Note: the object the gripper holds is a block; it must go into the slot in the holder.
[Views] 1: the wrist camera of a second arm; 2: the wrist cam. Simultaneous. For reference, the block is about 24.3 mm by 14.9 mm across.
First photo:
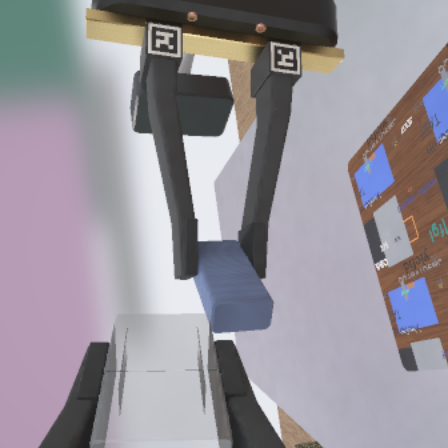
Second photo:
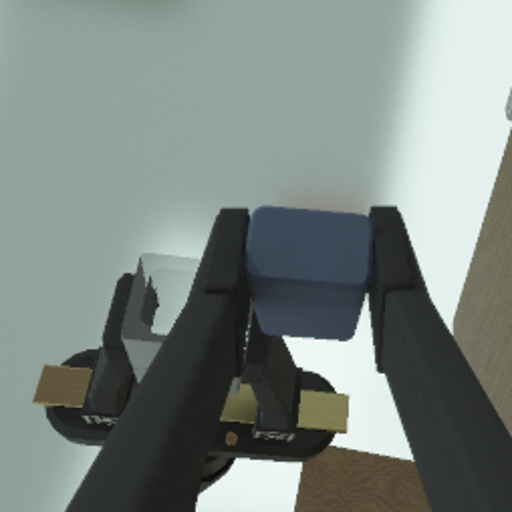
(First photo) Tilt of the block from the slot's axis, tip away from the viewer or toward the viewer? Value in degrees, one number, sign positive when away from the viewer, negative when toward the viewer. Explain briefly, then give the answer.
Tip at (242, 317)
50 mm back along its center line: (214, 256)
If it were straight, that would be at (225, 264)
The difference has a component of 10.0 px toward the viewer
At about 1.89 px/mm, that's 10.0 / 1.89 = 5.3 mm
Its back end leans asin(5.3 / 50) = 6° that way, so its tip points away from the viewer
Final answer: 6
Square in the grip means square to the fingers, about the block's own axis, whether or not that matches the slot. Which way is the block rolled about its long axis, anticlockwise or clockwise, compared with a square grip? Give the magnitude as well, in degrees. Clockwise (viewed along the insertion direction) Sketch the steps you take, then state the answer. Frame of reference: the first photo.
Across its tip, its midline runs from (214, 319) to (271, 314)
Square in the fingers, that would run from (214, 316) to (270, 317)
So it's rolled about 6° clockwise
Final answer: 6° clockwise
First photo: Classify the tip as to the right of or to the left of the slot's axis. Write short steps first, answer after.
Tip at (242, 317), slot at (162, 342)
Gap along the axis ≈ 12.7 mm
Pushed straight in, it lands at (248, 335)
Its miss has a component of 86.4 px to the right
Scale that way ≈ 2.81 px/mm
Offset = 86.4 / 2.81 = 30.7 mm
Final answer: right
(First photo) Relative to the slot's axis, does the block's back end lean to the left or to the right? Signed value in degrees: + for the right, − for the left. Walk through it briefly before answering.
Tip at (242, 317)
50 mm back along its center line: (214, 256)
If it were straight, that would be at (225, 264)
The difference has a component of 10.1 px to the left
At about 2.06 px/mm, that's 10.1 / 2.06 = 4.9 mm
Its back end leans asin(4.9 / 50) = 6° that way, so its tip points to the right
Final answer: -6
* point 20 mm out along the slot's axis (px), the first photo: (162, 314)
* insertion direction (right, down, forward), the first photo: [0.07, 0.37, -0.93]
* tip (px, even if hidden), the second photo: (309, 308)
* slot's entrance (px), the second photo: (192, 300)
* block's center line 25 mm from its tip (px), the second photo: (309, 283)
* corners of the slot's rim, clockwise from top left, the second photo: (151, 266), (243, 277), (234, 335), (137, 325)
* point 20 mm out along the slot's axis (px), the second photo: (191, 274)
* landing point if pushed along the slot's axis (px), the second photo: (304, 322)
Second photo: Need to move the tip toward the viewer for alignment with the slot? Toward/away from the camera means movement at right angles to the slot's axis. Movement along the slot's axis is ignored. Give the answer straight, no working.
no
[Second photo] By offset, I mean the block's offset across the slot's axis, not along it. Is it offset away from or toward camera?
Toward
